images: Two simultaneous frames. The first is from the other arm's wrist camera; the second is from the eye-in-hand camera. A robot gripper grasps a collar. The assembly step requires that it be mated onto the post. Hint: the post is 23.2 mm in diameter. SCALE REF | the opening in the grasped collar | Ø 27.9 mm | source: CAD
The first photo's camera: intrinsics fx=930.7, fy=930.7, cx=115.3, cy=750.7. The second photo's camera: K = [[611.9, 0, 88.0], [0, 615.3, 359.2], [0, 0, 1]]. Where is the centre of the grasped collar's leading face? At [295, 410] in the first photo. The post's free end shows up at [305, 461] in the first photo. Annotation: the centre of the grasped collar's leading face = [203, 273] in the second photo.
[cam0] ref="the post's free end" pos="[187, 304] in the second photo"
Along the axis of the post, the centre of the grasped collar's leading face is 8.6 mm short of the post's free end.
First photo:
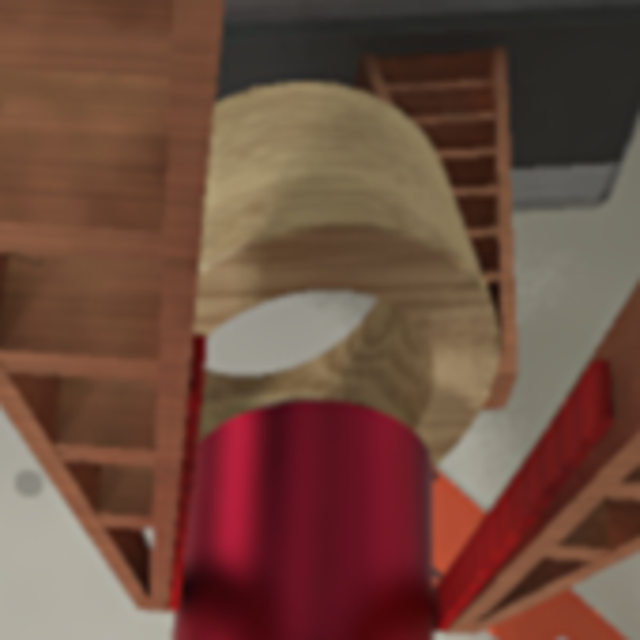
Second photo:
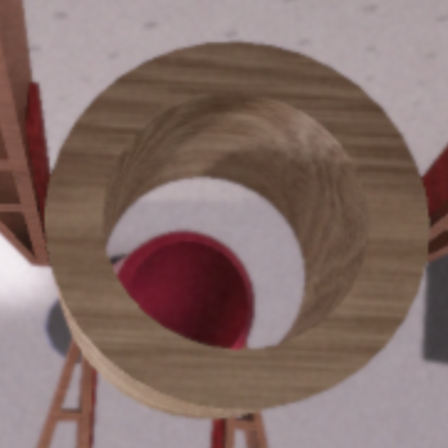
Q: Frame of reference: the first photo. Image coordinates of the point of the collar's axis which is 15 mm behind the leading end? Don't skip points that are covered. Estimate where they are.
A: [275, 311]
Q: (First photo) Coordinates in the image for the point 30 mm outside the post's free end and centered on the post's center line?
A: [313, 217]
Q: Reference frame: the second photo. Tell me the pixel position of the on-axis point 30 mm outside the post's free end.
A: [268, 288]
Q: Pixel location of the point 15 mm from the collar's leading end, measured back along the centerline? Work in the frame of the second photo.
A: [224, 236]
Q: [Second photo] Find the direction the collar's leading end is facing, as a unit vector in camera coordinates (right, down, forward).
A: [0.02, 0.14, 0.99]
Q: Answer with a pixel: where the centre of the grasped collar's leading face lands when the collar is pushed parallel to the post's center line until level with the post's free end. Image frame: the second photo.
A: [185, 279]
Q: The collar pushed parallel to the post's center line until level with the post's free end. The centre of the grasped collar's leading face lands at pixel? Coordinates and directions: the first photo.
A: [293, 483]
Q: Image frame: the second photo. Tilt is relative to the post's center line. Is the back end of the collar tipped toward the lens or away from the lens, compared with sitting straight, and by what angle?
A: Toward the lens, 5°
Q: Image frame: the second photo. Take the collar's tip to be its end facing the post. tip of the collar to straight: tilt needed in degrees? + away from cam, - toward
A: -5°
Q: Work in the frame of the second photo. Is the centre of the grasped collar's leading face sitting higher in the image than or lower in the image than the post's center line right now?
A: Higher
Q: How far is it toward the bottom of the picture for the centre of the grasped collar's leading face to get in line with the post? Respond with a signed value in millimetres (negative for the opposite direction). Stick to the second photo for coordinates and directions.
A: 3.7
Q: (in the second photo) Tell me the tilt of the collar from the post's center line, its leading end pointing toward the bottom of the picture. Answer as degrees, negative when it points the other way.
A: 12
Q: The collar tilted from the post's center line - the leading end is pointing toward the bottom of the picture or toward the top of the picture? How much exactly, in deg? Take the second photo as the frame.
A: Down, 12°
